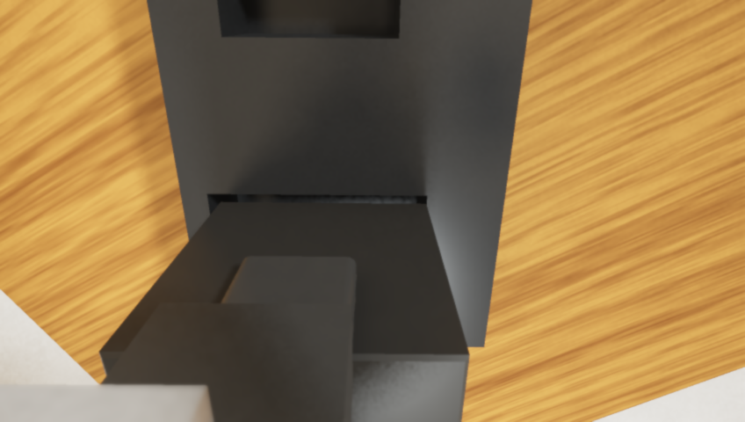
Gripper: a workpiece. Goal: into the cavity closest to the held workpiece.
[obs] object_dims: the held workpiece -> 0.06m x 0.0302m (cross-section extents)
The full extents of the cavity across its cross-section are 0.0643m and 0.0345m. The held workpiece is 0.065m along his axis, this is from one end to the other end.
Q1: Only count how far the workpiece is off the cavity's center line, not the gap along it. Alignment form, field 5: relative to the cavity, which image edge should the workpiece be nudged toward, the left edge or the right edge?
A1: Left edge
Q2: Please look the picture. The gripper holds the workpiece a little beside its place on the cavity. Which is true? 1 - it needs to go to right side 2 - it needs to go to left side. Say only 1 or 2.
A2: 2
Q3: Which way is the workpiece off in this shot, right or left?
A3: It's off to the right.
